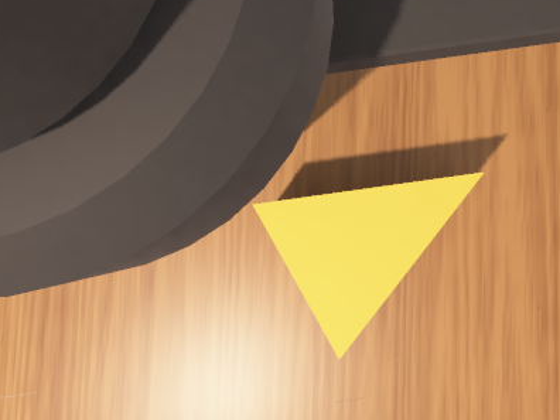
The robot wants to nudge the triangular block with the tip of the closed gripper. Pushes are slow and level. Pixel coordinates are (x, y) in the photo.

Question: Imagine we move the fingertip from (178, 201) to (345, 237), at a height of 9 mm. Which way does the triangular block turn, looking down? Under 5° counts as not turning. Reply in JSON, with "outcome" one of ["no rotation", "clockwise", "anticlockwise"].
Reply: {"outcome": "clockwise"}
